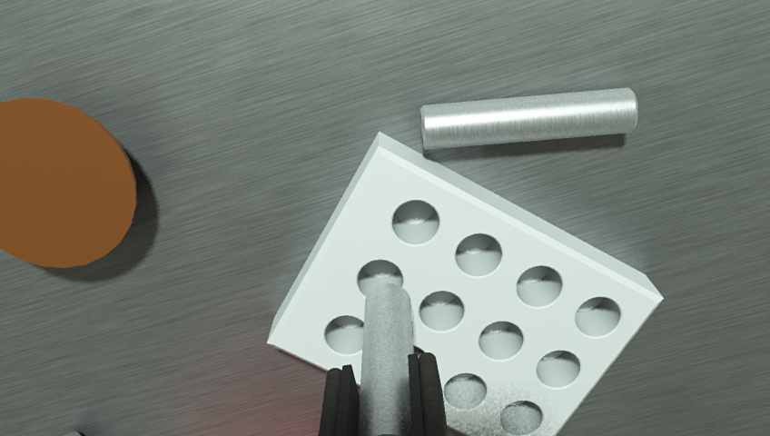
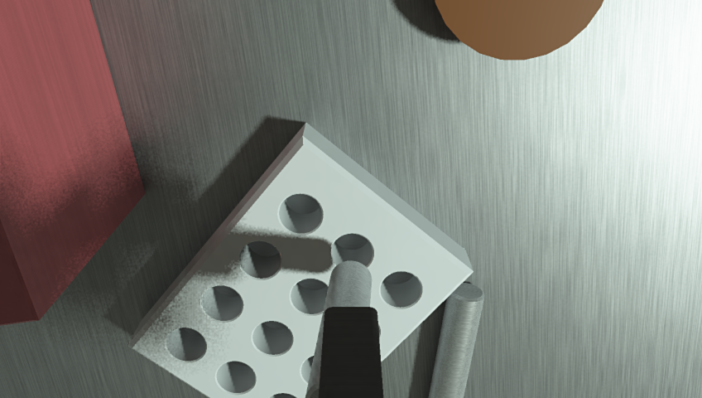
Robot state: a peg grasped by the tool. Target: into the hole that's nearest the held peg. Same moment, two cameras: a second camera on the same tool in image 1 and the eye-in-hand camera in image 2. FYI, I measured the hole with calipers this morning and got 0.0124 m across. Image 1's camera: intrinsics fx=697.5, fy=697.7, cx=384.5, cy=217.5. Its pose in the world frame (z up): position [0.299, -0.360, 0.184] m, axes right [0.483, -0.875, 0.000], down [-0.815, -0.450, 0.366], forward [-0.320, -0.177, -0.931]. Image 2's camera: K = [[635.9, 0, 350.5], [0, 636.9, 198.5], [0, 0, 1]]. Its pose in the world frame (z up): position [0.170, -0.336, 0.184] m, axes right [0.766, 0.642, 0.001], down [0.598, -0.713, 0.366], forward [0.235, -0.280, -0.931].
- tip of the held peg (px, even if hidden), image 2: [351, 278]
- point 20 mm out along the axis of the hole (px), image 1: [379, 318]
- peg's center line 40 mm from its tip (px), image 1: [387, 407]
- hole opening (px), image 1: [380, 281]

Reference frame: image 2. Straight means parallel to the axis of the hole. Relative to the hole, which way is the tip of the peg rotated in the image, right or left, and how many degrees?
Right, 4 degrees
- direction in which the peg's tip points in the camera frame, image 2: [0.07, -0.35, 0.93]
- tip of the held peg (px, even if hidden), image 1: [388, 301]
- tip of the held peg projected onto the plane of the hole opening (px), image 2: [351, 259]
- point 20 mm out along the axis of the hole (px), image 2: [352, 287]
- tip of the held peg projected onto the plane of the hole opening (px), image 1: [387, 280]

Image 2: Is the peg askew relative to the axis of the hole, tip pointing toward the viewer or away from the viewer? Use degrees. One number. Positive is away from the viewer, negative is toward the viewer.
+1
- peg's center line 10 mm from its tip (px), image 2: [348, 295]
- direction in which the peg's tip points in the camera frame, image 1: [0.00, -0.43, 0.90]
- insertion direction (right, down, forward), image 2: [0.00, -0.37, 0.93]
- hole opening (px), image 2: [351, 253]

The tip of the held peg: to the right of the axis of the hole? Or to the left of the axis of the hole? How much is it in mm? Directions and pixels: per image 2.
left, 0.2 mm

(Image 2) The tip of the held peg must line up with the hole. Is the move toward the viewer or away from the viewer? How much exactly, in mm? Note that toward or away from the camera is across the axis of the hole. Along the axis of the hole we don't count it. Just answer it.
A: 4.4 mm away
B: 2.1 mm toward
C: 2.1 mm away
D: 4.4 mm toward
B
